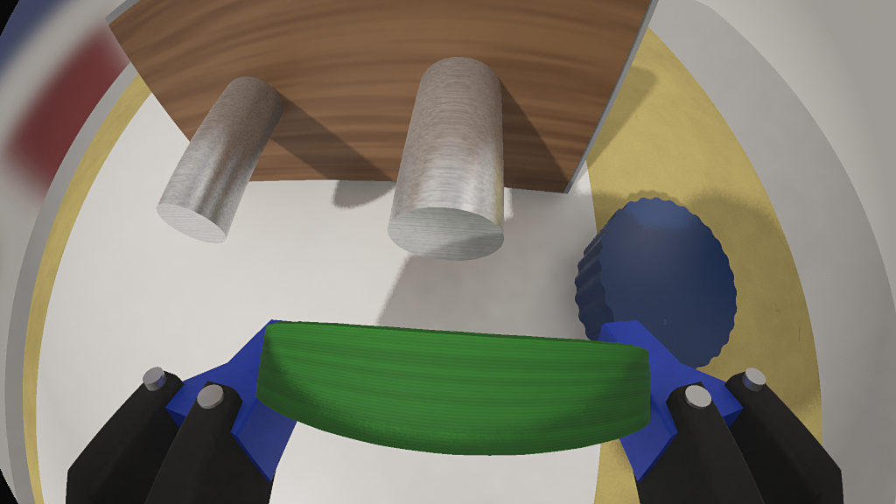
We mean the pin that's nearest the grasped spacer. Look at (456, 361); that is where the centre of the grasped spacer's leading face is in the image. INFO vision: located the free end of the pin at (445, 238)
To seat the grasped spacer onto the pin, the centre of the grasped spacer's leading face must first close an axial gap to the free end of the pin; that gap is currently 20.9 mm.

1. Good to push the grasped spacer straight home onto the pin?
Yes. It's lined up and straight, so push it straight on.
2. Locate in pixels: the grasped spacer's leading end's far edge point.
(451, 369)
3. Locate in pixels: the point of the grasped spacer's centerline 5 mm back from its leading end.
(454, 391)
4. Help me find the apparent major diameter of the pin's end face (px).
117 px
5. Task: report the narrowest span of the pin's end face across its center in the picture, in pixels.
53 px
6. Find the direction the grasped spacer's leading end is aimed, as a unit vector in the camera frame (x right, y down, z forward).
[0.07, -0.91, 0.41]
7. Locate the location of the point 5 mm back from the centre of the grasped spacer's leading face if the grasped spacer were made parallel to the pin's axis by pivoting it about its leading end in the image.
(454, 391)
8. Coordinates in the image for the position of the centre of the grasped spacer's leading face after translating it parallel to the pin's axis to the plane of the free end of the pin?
(463, 245)
